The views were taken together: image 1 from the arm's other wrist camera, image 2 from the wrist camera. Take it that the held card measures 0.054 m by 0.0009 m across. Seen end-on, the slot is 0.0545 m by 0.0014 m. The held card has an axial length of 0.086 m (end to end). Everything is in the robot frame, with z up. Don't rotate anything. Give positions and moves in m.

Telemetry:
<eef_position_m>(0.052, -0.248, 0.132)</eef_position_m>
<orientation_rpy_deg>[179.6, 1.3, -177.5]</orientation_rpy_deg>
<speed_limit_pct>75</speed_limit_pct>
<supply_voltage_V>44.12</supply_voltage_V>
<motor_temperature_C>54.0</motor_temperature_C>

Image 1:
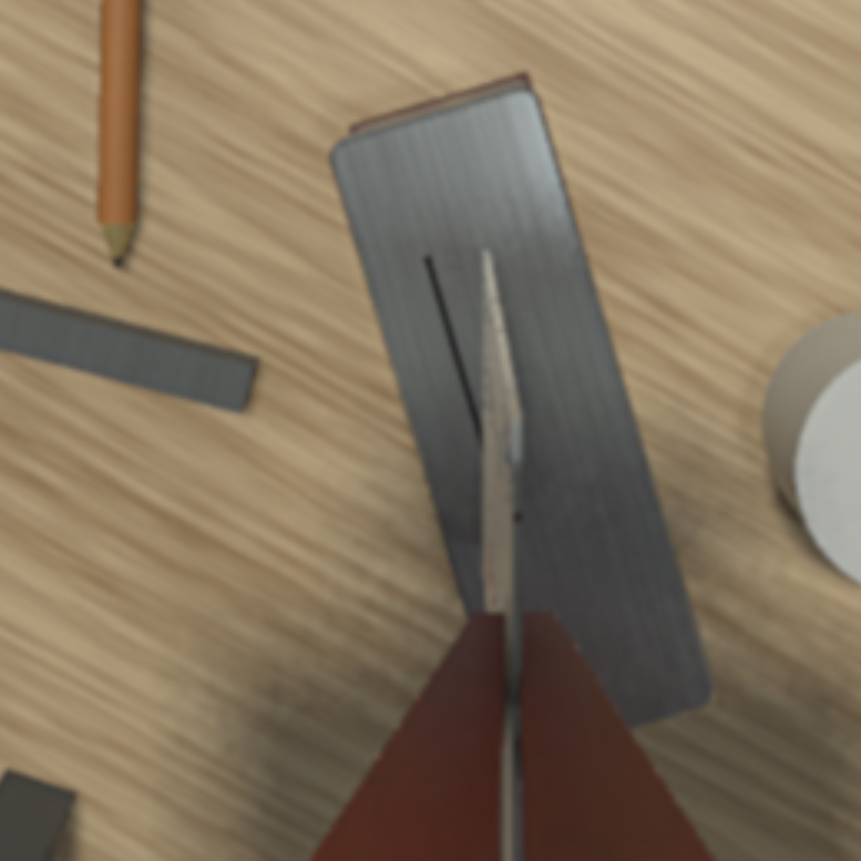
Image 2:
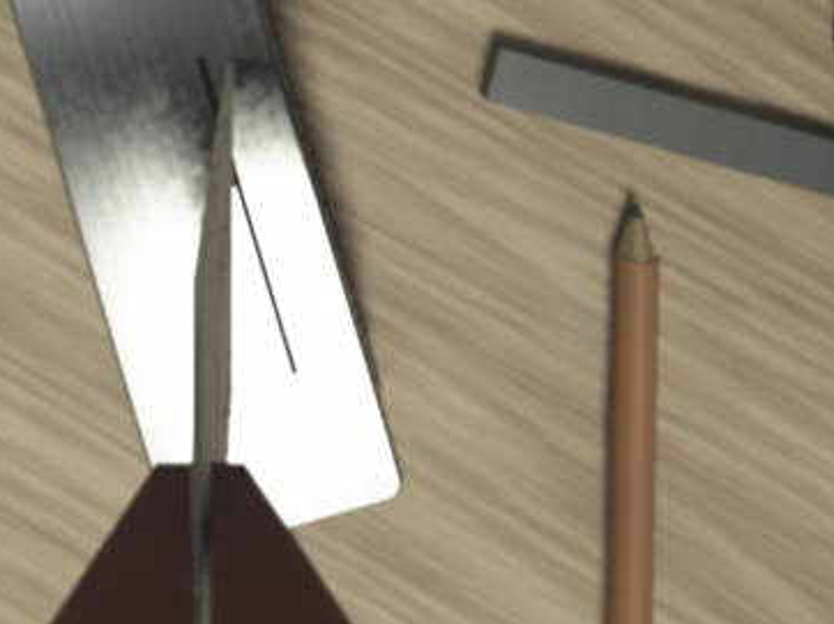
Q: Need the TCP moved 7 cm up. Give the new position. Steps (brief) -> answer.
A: Now at (0.052, -0.248, 0.132)
Move by (0.000, 0.000, 0.070)
x: 0.052 + 0.000 = 0.052
y: -0.248 + 0.000 = -0.248
z: 0.132 + 0.070 = 0.202
Answer: (0.052, -0.248, 0.202)
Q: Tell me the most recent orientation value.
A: [179.6, 1.3, -177.5]
